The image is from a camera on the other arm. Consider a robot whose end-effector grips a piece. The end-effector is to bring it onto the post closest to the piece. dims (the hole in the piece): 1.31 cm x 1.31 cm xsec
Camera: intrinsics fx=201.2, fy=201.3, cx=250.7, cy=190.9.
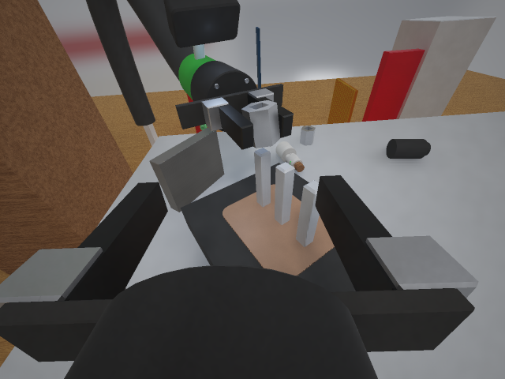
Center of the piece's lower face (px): [264, 141]
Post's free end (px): [262, 150]
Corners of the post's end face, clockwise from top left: [255, 150], [263, 147], [269, 151], [261, 154]
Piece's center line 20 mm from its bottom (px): [261, 120]
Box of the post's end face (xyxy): [255, 147, 269, 154]
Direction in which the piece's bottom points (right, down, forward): [0.18, 0.77, 0.61]
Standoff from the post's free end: 13.1 mm
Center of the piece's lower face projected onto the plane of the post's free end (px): [264, 153]
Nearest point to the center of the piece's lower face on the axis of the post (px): [261, 138]

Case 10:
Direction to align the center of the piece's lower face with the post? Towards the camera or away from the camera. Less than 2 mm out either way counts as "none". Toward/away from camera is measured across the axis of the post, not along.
Away

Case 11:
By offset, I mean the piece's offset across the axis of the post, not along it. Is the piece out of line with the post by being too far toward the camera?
Yes

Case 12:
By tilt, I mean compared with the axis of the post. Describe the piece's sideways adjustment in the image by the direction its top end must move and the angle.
Right, 7°

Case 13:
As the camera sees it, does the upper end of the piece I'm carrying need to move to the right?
Yes
